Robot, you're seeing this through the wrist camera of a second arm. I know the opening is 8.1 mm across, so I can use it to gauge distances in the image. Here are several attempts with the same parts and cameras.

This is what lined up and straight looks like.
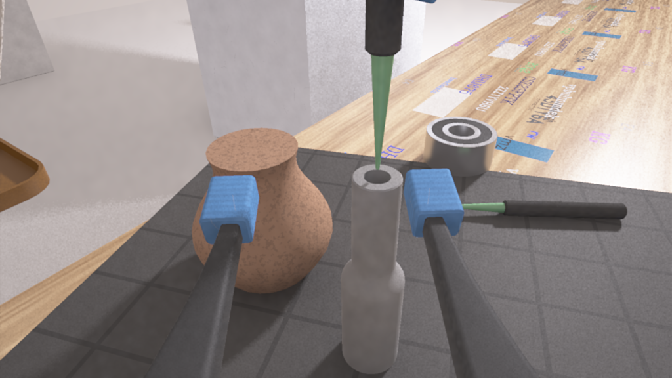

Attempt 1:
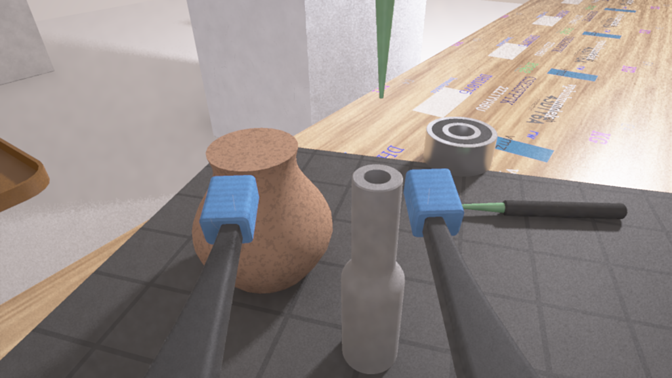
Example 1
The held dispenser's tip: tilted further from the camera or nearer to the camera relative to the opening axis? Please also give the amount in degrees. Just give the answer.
0°
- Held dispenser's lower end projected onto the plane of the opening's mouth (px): [377, 176]

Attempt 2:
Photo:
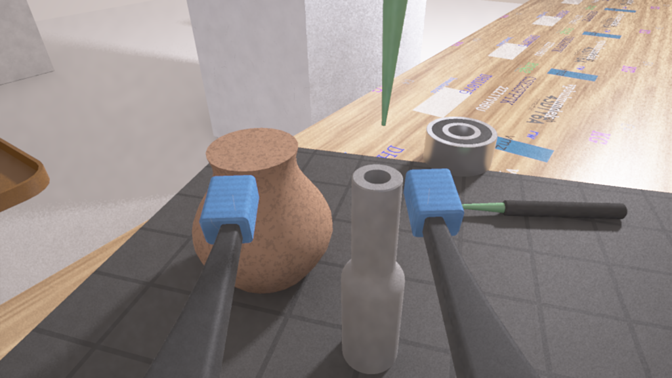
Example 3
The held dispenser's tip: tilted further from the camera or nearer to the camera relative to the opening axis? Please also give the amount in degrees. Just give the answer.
Further, 2°
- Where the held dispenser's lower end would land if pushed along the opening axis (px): [380, 179]

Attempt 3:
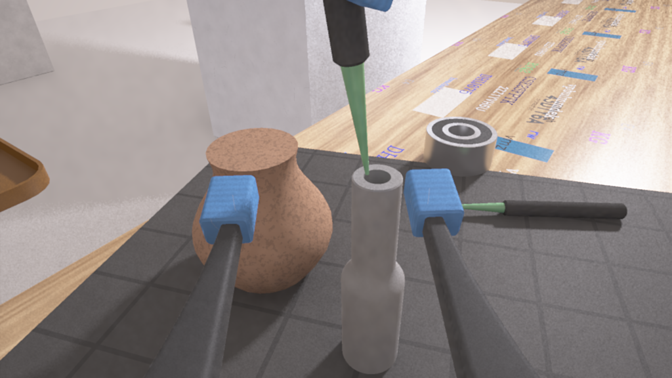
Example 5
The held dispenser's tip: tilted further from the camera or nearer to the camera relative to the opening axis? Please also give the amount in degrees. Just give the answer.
Further, 4°
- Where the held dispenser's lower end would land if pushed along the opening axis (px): [367, 180]

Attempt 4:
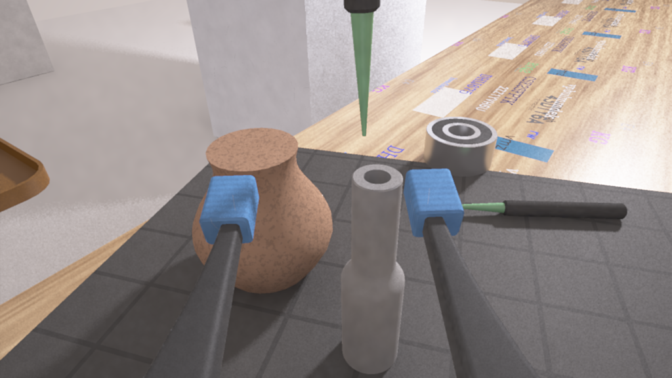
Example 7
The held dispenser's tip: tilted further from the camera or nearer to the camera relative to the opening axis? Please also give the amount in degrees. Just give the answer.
Nearer, 2°
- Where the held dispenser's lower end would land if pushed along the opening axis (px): [363, 169]

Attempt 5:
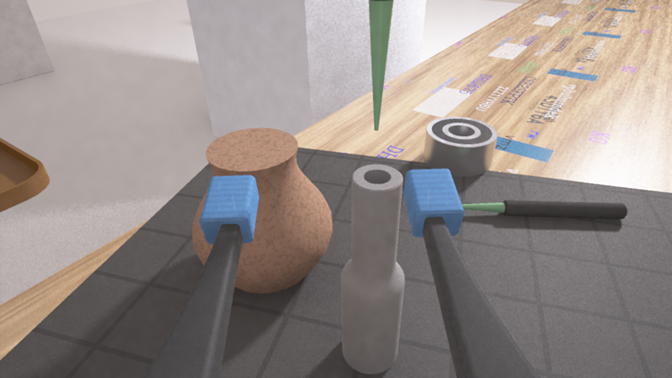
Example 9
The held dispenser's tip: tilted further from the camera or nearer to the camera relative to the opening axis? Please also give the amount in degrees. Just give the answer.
0°
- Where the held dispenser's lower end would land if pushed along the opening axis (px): [374, 176]

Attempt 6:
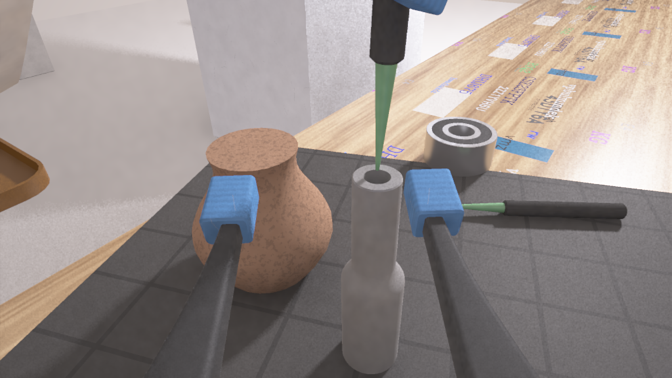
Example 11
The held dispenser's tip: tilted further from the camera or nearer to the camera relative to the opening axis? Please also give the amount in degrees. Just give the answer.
Further, 3°
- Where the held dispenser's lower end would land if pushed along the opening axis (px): [377, 169]

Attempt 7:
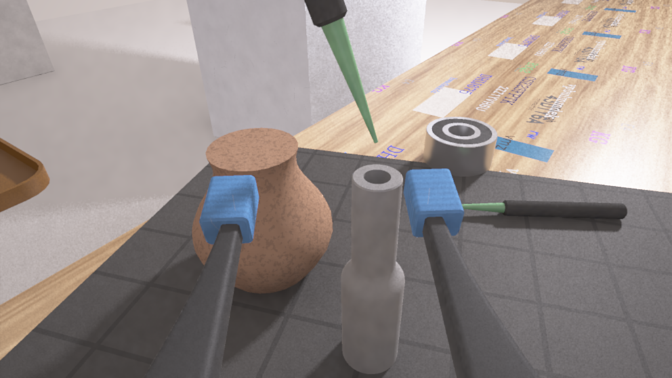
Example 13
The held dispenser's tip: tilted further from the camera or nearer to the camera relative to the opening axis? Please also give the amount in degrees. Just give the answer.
Nearer, 6°
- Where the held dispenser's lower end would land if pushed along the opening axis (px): [374, 178]
